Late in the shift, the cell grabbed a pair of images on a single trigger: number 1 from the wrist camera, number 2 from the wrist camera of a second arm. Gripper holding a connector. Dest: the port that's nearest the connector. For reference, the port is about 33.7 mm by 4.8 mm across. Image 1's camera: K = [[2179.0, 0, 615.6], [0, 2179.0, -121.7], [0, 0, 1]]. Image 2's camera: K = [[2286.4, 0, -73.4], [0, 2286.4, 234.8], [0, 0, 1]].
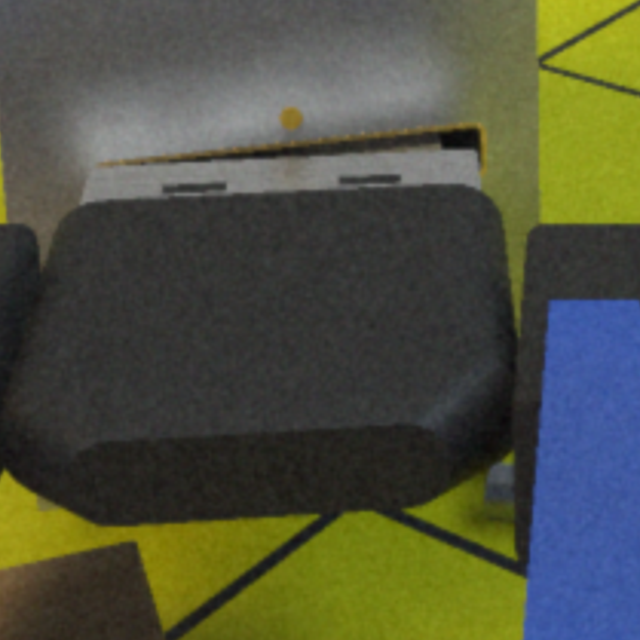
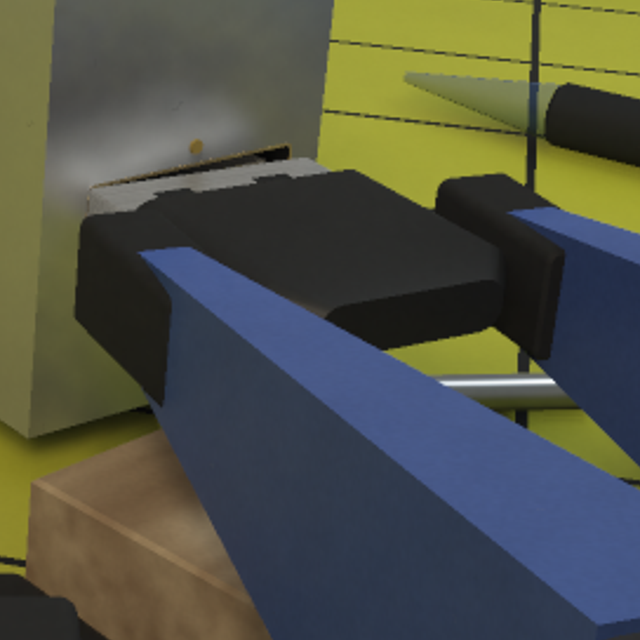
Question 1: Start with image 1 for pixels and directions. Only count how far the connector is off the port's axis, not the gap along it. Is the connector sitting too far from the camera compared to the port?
No
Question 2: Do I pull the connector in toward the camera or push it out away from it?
Push it out away from the camera, 0.6 mm.
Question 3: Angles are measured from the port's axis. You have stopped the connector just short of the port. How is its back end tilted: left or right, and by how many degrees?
Left, 8°
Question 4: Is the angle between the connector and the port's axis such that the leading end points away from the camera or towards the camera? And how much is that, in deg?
away, 2 degrees
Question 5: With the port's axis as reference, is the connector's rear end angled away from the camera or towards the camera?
towards
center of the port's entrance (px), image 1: (293, 170)
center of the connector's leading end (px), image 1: (286, 180)
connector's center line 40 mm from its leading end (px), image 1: (263, 432)
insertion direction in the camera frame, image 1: [-0.25, -0.32, 0.92]
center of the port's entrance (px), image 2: (191, 183)
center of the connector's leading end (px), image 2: (199, 187)
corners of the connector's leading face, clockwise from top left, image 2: (88, 188), (308, 156), (305, 187), (86, 221)
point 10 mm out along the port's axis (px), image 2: (242, 208)
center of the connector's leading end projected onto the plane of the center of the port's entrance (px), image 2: (186, 181)
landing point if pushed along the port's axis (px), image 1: (282, 167)
